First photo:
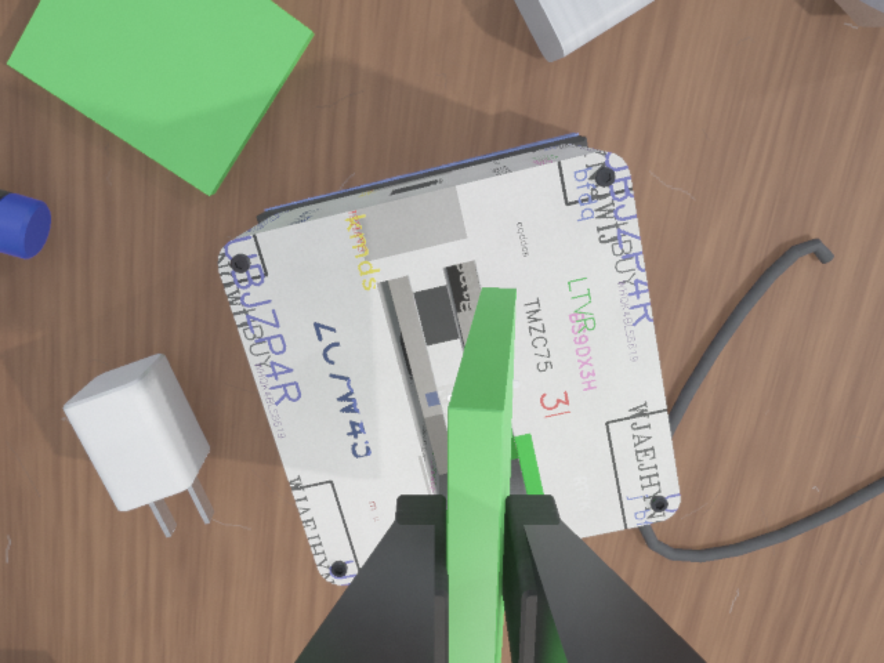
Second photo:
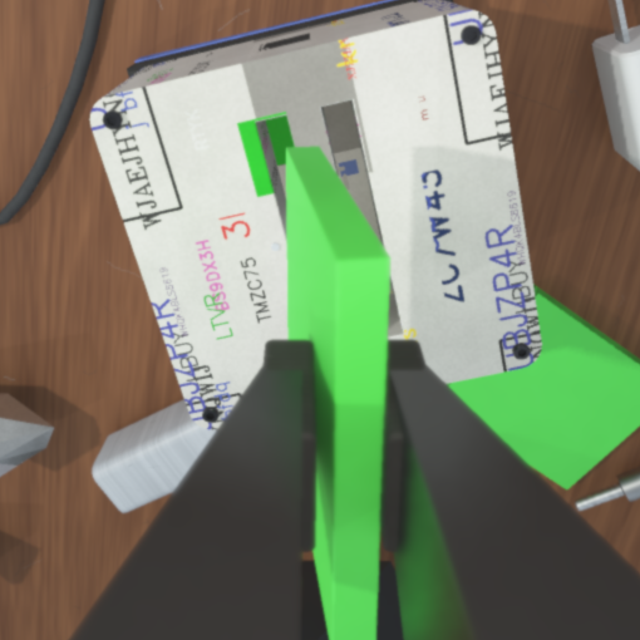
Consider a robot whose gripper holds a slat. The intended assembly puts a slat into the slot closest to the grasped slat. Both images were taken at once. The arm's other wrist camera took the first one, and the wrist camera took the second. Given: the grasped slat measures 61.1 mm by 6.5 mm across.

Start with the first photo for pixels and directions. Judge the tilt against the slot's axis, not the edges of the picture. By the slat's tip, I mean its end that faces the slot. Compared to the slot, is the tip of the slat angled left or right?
Right.
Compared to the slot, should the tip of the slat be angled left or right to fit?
Left.
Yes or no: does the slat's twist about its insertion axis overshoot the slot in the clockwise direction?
Yes
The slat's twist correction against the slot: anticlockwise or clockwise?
The twist correction is anticlockwise.
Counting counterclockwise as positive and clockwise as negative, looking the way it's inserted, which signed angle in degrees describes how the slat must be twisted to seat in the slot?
13°
